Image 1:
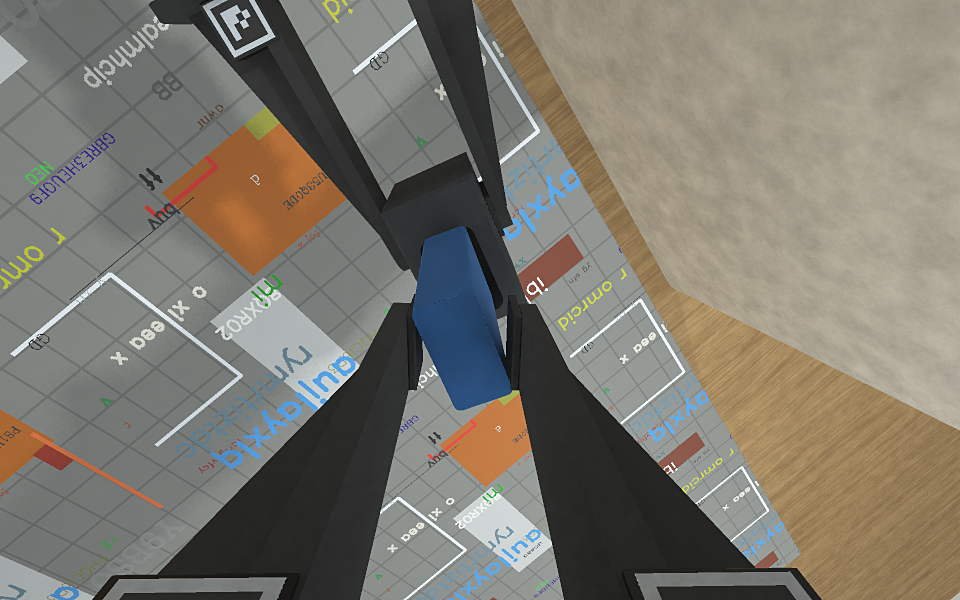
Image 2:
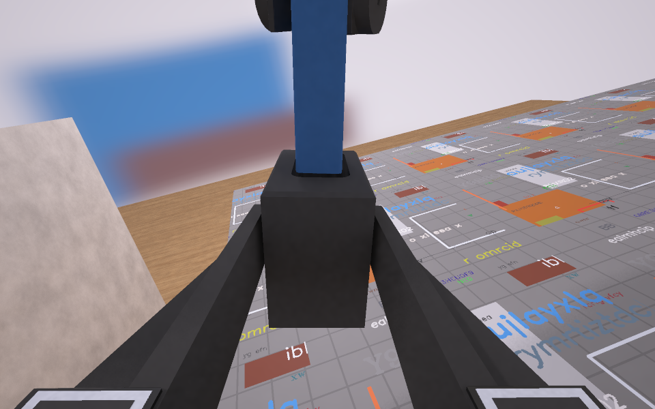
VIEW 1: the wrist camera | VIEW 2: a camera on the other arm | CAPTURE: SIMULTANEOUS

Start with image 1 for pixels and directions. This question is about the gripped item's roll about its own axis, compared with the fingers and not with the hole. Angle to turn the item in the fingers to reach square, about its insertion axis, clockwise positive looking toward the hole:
+21.1°

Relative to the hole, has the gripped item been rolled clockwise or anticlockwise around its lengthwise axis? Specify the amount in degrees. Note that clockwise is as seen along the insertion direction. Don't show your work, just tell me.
3.2° clockwise

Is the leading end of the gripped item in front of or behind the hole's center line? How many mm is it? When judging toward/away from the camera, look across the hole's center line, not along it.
3.6 mm in front

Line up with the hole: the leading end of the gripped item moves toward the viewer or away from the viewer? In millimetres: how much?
3.6 mm away

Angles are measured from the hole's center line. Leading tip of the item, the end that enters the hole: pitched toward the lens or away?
Away

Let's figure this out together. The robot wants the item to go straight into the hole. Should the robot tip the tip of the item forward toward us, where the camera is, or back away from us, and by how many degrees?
Forward toward us, 2.1 degrees.

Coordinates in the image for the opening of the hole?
[463, 276]

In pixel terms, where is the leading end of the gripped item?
[459, 270]

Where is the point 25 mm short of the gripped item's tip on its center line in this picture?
[460, 296]

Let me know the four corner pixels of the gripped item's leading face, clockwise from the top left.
[422, 240], [464, 224], [493, 299], [454, 313]

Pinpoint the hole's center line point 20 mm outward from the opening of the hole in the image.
[465, 298]

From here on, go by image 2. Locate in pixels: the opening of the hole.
[320, 163]

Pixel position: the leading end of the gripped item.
[320, 159]

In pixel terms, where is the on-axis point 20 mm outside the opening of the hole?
[321, 113]

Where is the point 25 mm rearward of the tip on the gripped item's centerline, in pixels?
[321, 94]

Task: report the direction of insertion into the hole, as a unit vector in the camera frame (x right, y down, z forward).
[-0.02, 0.92, 0.39]

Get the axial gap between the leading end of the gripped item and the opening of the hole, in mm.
2.4

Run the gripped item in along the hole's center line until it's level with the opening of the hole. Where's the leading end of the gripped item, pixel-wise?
[320, 165]

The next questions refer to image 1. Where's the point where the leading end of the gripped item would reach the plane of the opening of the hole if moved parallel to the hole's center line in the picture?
[458, 268]

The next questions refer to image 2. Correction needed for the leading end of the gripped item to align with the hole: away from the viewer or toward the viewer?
Away
